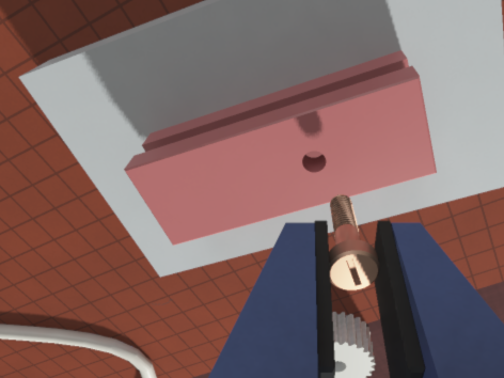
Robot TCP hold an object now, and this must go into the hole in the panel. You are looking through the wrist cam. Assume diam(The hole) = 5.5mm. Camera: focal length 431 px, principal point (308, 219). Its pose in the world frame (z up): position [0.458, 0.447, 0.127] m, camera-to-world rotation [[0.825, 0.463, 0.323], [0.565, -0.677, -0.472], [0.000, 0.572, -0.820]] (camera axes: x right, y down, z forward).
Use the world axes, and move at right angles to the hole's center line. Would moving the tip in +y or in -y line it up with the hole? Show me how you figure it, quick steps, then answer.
Move right ≈ -5.3 mm, along [0.77, 0.63, 0.00]
Move away from the camera ≈ -6.1 mm, along [0.63, -0.77, 0.00]
y: -5.3 × 0.63 + -6.1 × -0.77 = 1.4 mm
Answer: +y
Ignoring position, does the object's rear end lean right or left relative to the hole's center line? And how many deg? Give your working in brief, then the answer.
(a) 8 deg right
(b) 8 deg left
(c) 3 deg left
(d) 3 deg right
Tip at (340, 203)
20 mm back along its center line: (352, 262)
If it were straight, that would be at (347, 262)
The difference has a component of 4.7 px right
At about 5.47 px/mm, that's 4.7 / 5.47 = 0.9 mm
Its rear end leans asin(0.9 / 20) = 3° that way, so its tip points left
Answer: d
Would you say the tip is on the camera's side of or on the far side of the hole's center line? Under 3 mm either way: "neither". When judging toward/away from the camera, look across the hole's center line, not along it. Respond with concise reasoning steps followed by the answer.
Tip at (340, 203), hole at (314, 161)
Gap along the axis ≈ 8.9 mm
Pushed straight in, it lands at (338, 183)
Its miss has a component of 23.0 px away from the camera
Scale that way ≈ 3.75 px/mm
Offset = 23.0 / 3.75 = 6.1 mm
Answer: far side
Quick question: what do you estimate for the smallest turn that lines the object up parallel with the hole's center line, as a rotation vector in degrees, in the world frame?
[1, -2, 0]
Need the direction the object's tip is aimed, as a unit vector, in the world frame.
[-0.04, -0.02, -1.00]
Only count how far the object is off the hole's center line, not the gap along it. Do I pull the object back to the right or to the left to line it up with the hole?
left
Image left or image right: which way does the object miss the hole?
Image right
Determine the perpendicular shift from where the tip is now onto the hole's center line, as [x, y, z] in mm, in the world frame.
[-8.0, 1.4, 0.0]
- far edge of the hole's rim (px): (315, 172)
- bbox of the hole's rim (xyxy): [302, 151, 326, 172]
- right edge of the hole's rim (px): (326, 160)
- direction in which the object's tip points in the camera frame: [-0.04, -0.57, 0.82]
